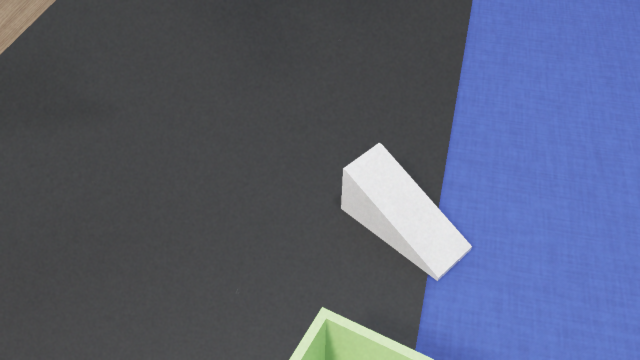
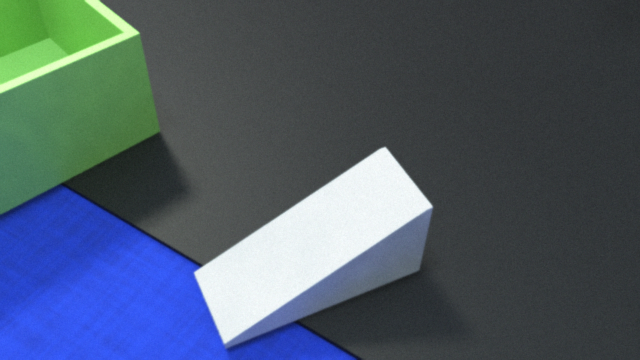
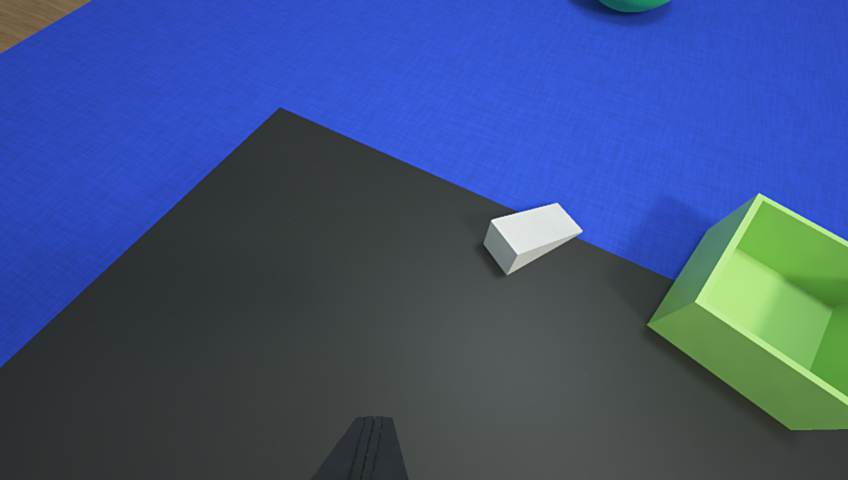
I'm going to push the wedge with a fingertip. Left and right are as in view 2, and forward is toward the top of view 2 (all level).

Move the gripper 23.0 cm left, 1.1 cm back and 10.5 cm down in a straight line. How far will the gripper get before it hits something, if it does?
About 22.4 cm
